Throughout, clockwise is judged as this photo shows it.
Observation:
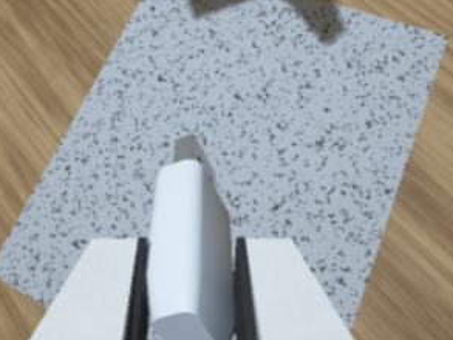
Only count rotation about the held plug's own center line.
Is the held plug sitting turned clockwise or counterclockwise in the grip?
Counterclockwise
